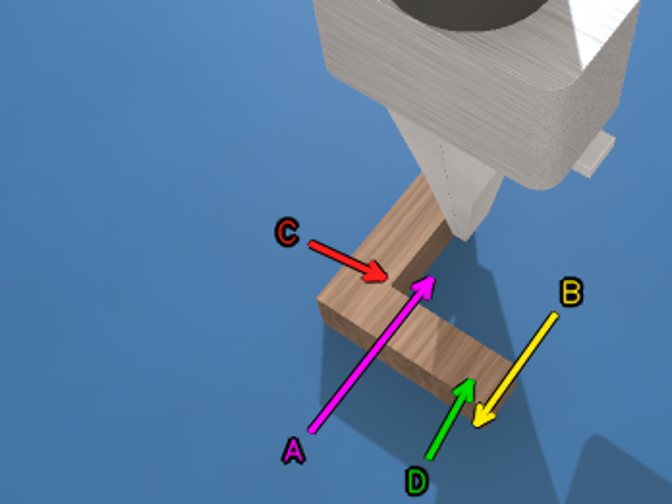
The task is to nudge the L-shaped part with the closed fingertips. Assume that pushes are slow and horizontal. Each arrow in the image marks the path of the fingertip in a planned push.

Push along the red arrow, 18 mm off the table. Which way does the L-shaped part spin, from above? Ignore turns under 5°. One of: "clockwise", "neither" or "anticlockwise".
neither
